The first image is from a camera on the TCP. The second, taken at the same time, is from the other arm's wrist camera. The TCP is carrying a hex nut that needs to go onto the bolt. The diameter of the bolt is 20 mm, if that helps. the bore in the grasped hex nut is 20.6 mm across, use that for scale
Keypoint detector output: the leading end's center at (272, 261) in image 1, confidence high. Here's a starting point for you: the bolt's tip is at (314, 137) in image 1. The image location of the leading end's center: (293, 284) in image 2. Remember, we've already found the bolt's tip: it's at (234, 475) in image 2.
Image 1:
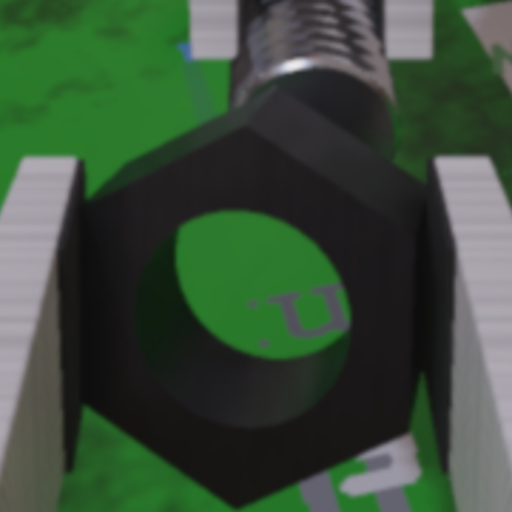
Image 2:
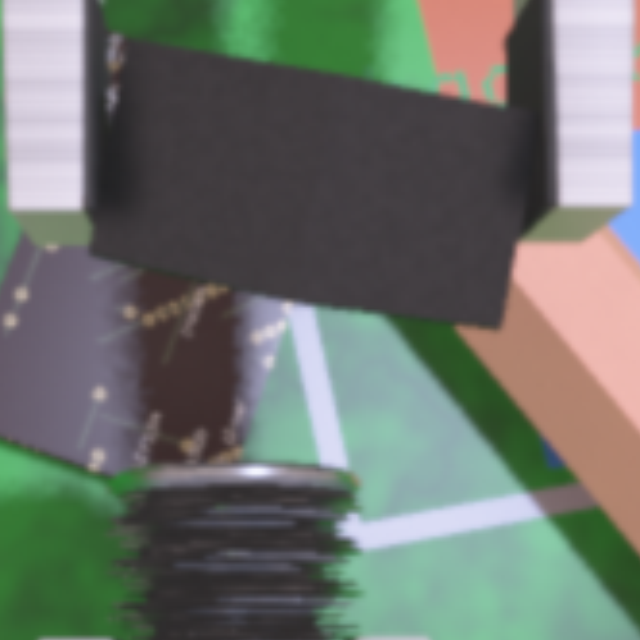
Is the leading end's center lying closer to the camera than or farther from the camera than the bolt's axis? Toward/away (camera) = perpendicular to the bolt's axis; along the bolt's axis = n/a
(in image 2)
Farther
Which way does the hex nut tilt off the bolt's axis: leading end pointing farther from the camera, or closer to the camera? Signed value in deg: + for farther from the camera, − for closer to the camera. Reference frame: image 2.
16
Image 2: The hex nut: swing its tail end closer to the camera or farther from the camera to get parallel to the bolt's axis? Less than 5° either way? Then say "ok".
Farther
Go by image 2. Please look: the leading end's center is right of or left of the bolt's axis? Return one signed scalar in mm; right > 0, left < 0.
4.8
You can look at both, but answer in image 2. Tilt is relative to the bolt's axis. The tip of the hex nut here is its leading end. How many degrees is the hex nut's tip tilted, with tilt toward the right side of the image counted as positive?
-11°
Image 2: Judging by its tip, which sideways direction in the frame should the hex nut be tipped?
Right
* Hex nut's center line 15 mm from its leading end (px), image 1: (244, 312)
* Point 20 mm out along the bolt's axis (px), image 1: (321, 241)
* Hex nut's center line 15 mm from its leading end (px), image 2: (327, 101)
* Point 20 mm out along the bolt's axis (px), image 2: (232, 221)
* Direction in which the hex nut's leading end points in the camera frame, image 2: [-0.18, 0.98, 0.03]
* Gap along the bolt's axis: 15.9 mm
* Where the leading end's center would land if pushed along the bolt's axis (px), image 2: (296, 482)
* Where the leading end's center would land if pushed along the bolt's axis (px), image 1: (271, 177)
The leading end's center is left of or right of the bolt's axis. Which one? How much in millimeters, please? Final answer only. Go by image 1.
Left, 5.1 mm
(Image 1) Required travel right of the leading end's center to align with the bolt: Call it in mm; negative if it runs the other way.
5.1
